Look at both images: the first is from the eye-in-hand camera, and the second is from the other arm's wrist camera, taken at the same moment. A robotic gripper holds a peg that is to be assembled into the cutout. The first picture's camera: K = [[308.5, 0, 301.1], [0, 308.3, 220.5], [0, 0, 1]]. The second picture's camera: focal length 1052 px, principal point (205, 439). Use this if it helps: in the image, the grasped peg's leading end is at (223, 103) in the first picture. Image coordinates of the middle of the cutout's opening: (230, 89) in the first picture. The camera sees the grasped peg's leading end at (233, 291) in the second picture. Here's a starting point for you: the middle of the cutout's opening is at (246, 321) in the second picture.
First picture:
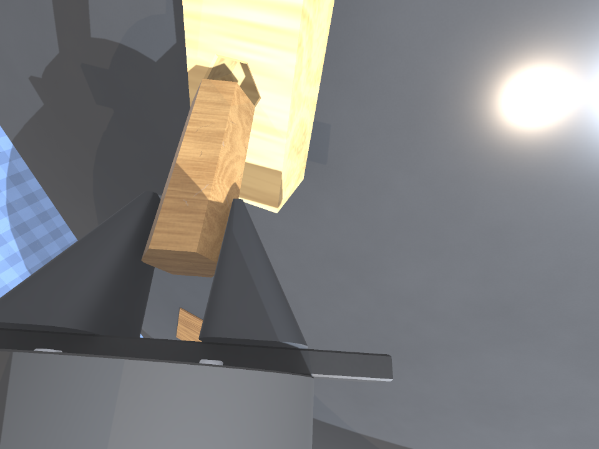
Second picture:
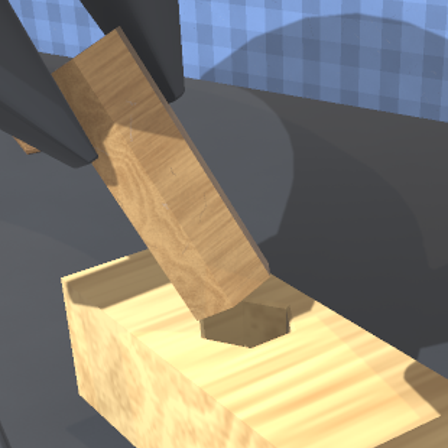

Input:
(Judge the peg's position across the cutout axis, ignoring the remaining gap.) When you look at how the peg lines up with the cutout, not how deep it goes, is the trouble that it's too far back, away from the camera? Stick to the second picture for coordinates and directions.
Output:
Yes
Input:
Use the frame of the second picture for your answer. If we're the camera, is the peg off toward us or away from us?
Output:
away from us
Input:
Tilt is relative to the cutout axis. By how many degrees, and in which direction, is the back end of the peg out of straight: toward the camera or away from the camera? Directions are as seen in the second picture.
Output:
11°, away from the camera
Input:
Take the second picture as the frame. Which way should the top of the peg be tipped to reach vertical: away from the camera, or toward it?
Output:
toward
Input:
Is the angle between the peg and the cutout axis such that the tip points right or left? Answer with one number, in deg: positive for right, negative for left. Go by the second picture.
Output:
29
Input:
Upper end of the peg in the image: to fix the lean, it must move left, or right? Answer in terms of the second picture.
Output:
right
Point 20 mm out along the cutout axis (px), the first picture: (203, 101)
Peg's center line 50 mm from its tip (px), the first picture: (197, 208)
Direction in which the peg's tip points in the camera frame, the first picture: [0.06, -0.88, 0.48]
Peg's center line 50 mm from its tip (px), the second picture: (126, 126)
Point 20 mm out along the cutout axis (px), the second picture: (243, 252)
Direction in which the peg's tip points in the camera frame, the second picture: [0.54, 0.77, 0.35]
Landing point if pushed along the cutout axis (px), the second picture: (234, 317)
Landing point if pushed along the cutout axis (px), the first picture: (233, 99)
